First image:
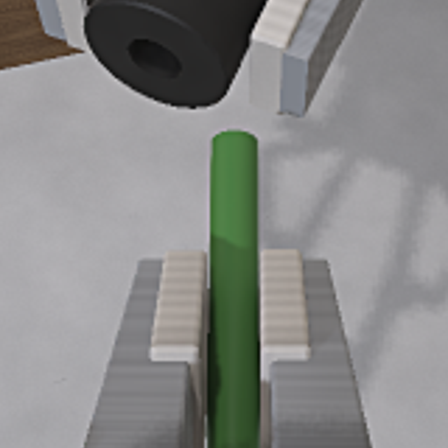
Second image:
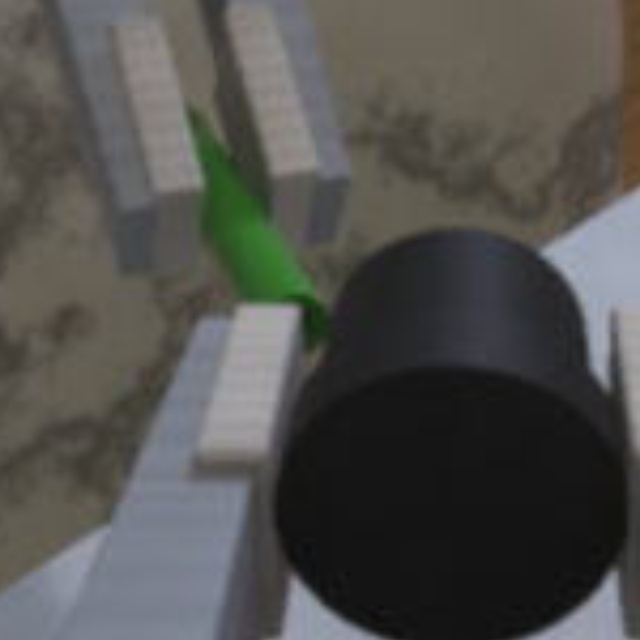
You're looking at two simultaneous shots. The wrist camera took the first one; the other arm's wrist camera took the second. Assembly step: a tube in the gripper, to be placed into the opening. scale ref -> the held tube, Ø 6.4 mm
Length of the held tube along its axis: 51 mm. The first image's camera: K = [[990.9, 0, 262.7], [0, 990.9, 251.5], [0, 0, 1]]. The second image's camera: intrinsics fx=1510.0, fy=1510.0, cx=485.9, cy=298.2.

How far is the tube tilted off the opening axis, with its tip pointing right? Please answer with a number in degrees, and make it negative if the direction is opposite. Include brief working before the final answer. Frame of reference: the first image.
Tip at (234, 142)
30 mm back along its center line: (233, 355)
If it were straight, that would be at (142, 338)
The difference has a component of 87.5 px right
At about 8.2 px/mm, that's 87.5 / 8.2 = 10.7 mm
Its back end leans asin(10.7 / 30) = 21° that way, so its tip points left
So: -21
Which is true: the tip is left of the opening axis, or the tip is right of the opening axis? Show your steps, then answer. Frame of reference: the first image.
Tip at (234, 142), opening at (154, 59)
Gap along the axis ≈ 7.0 mm
Pushed straight in, it lands at (253, 102)
Its miss has a component of 107.5 px right
Scale that way ≈ 7.38 px/mm
Offset = 107.5 / 7.38 = 14.6 mm
So: right
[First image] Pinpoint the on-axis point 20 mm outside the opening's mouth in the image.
(91, 177)
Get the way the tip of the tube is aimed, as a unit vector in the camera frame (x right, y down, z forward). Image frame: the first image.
[-0.01, -0.91, 0.42]
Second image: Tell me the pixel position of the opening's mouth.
(457, 341)
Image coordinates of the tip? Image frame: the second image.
(294, 326)
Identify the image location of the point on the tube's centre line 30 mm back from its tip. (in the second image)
(218, 197)
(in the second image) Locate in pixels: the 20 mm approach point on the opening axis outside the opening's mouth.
(460, 235)
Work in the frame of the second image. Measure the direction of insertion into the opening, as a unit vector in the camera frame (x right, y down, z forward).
[0.00, 0.48, -0.88]
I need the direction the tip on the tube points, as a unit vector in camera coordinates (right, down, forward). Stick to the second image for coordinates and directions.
[0.37, 0.44, -0.82]
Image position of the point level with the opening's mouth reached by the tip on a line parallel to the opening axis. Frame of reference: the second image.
(285, 367)
